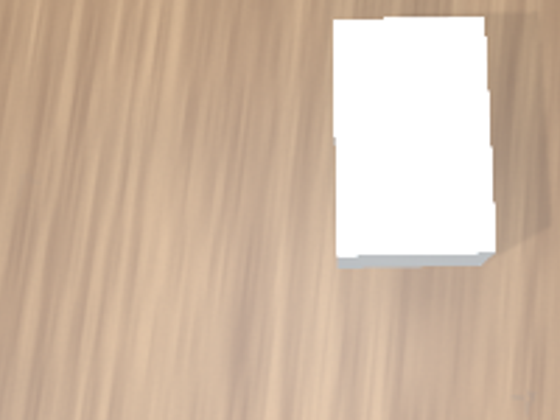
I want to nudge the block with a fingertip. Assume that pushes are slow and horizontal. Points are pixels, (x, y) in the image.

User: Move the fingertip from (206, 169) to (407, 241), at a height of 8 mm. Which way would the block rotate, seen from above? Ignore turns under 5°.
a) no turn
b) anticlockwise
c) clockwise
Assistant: b
